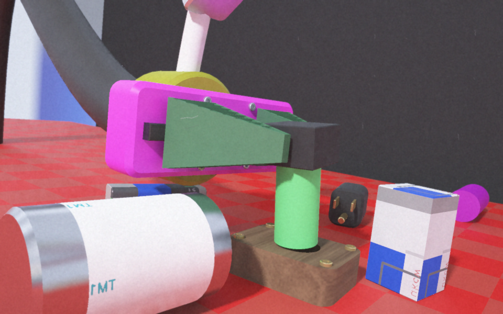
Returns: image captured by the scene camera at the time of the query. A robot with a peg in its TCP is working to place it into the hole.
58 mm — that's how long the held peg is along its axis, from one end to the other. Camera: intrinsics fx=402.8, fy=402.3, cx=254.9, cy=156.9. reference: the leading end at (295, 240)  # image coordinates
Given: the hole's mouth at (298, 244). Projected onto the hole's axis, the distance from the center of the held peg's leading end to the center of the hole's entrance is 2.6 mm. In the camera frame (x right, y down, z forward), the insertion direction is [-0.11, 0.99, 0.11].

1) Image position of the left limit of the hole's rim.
(276, 241)

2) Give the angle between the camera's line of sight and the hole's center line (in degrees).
72

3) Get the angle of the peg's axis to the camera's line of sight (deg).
70

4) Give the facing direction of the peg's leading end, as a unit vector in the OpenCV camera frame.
[-0.02, 0.99, 0.16]

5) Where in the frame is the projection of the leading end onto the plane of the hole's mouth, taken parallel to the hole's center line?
(295, 245)

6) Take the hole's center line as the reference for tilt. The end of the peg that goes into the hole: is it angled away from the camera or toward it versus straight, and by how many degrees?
Away from the camera, 4°

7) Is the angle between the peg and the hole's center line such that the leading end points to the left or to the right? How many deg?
5 degrees right
